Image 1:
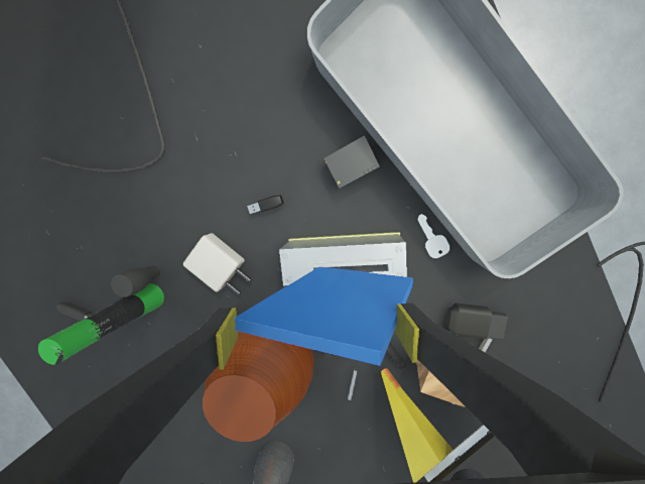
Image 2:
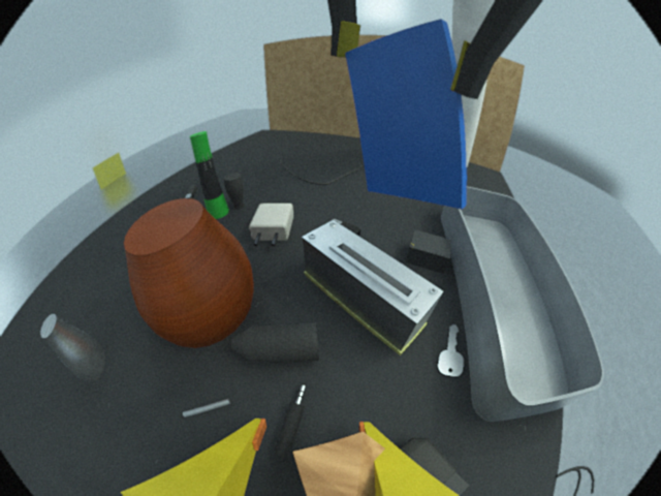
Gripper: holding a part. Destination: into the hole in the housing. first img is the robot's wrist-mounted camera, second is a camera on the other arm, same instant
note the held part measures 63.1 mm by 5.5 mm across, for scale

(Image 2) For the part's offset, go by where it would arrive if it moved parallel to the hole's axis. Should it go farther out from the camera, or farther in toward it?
Farther in toward the camera, 5.3 mm.
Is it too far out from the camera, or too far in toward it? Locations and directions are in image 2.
Too far out from the camera, 5.3 mm.
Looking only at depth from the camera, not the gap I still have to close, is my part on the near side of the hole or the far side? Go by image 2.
It's on the far side.
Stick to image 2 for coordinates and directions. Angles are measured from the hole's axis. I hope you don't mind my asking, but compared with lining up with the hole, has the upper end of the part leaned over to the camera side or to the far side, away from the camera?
Far side
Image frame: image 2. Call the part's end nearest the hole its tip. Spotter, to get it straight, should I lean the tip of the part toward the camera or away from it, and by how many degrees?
Away from the camera, 10.3°
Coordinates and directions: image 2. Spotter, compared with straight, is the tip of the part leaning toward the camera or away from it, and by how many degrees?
Toward the camera, 10.3°
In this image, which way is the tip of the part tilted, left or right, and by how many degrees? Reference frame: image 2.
Right, 13.8 degrees
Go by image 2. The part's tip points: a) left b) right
b
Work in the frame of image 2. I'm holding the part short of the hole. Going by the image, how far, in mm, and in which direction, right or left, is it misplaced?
15.0 mm, right
